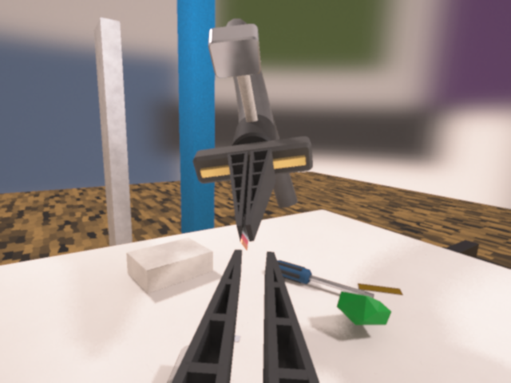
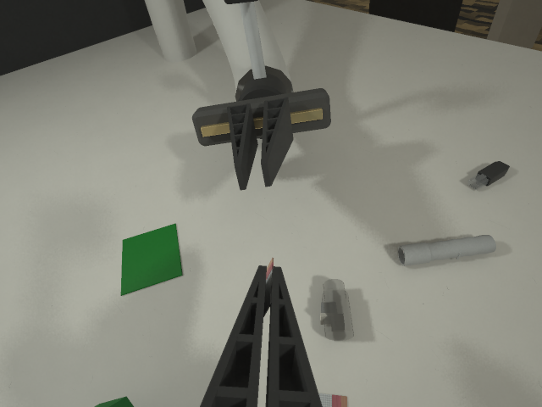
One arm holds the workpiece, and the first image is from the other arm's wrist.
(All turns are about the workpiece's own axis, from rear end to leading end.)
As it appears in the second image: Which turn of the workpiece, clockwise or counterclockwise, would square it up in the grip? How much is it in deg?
Counterclockwise, 20°

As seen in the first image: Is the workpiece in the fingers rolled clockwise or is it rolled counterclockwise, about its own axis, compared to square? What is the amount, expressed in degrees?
Counterclockwise, 20°

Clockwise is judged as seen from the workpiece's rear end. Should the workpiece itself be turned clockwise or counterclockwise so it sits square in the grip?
Counterclockwise
